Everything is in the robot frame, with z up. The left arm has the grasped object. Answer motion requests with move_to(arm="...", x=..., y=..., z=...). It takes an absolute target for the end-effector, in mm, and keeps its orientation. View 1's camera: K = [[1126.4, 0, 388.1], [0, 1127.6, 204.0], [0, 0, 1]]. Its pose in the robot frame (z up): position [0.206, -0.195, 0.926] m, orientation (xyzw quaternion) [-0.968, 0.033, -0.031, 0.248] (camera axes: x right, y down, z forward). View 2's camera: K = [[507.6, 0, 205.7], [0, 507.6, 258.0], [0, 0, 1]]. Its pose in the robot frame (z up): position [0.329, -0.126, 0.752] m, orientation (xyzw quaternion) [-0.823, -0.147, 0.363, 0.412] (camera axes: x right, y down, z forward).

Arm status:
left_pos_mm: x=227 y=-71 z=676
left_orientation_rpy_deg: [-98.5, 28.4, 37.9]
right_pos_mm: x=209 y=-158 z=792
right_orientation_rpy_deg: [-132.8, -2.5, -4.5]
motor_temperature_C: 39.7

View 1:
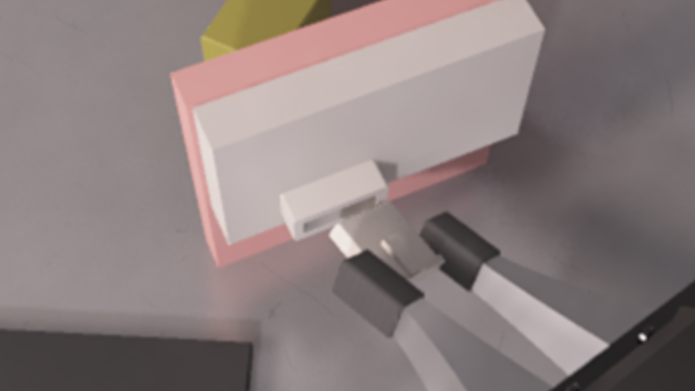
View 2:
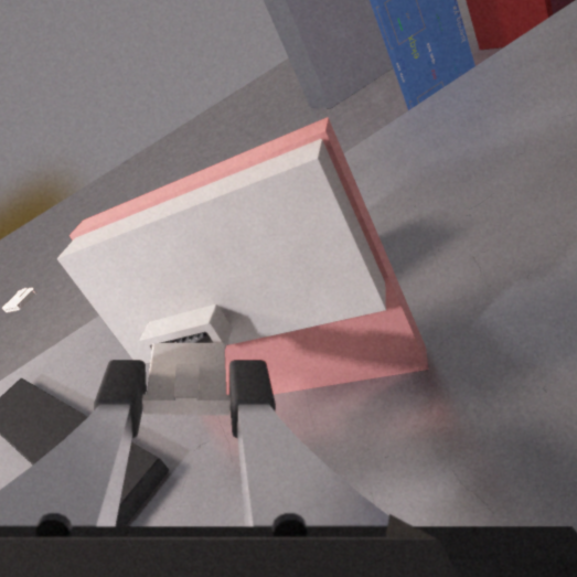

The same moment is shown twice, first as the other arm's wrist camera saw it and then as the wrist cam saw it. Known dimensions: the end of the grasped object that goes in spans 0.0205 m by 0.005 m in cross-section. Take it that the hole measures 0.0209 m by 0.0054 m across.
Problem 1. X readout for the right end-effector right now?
209 mm
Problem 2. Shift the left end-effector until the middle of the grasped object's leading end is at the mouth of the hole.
move_to(arm="left", x=222, y=-70, z=676)
